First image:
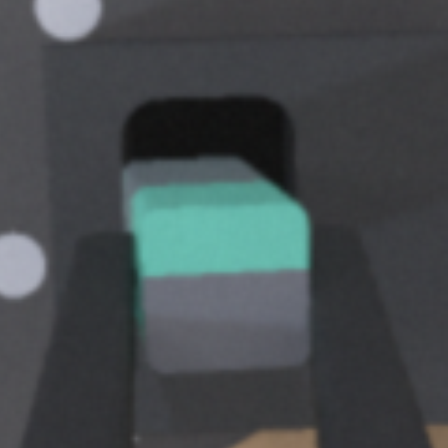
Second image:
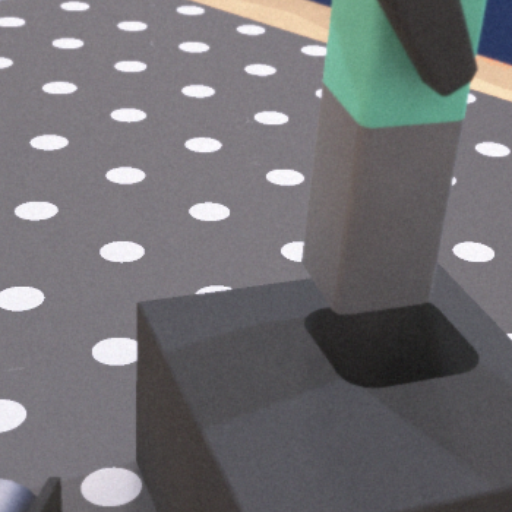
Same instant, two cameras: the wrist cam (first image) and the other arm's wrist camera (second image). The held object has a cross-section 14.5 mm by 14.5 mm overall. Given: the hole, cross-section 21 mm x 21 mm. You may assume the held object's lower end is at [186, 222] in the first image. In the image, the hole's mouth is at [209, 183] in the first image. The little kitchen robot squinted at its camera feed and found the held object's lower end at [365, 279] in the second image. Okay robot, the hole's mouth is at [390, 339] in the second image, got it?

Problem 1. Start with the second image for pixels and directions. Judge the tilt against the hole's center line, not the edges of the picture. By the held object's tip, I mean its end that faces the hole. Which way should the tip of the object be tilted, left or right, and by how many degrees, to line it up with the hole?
Right, 2.6 degrees
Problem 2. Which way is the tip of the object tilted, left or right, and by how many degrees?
Left, 2.6 degrees
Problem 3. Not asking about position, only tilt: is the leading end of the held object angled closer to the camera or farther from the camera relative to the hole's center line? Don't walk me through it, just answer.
farther
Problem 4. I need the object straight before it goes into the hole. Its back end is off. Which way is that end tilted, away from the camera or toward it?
Toward the camera.
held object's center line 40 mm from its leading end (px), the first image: [219, 276]
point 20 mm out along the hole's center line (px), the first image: [209, 203]
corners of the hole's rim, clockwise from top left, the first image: [119, 99], [293, 93], [298, 265], [126, 271]
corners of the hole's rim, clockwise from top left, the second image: [294, 312], [424, 293], [491, 368], [351, 393]
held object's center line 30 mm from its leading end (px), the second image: [395, 82]
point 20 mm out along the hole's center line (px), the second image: [404, 212]
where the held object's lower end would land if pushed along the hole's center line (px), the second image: [359, 333]
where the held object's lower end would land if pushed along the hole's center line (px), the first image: [187, 212]
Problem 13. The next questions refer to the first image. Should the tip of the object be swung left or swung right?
It should be swung right.
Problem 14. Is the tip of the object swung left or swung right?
It's swung left.
